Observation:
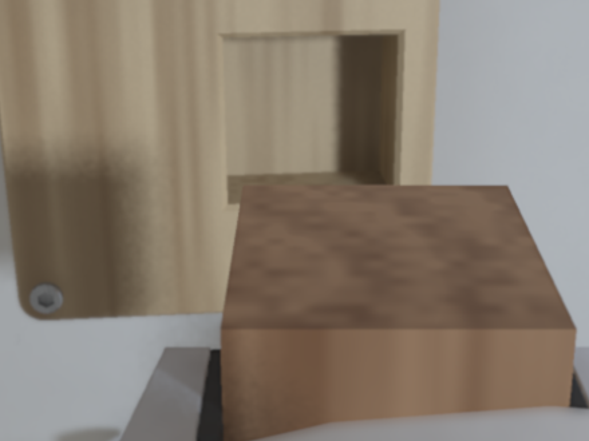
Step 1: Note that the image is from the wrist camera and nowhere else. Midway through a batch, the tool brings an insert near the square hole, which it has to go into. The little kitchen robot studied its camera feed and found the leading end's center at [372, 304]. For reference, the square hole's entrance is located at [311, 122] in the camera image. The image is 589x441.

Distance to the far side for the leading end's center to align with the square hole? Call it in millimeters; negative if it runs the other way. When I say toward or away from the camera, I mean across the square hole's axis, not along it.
-0.6
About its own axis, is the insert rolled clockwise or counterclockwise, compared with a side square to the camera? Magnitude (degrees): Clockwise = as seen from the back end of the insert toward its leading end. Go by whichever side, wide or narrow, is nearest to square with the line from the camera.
7° clockwise
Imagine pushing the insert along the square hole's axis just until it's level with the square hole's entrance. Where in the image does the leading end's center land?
[307, 127]
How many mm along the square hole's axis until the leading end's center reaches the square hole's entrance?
74.4 mm
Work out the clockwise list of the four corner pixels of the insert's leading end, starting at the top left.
[242, 185], [507, 185], [491, 413], [248, 413]
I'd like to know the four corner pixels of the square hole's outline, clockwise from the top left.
[222, 38], [399, 34], [394, 200], [227, 206]
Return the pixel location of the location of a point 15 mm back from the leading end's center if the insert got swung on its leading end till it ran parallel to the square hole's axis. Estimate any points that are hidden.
[394, 364]
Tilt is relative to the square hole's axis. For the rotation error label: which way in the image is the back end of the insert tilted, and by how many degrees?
Left, 6°
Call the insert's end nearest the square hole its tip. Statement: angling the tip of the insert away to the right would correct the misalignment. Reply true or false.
false
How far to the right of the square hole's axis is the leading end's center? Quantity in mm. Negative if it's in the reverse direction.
-1.0
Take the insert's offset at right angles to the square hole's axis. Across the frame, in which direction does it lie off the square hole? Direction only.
left
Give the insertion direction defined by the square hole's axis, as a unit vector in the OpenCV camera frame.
[-0.11, -0.38, 0.92]
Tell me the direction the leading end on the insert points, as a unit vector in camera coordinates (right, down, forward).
[0.00, -0.39, 0.92]
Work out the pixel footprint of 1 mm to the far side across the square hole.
5.3
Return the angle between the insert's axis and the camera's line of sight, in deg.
26
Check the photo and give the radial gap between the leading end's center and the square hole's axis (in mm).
1.1
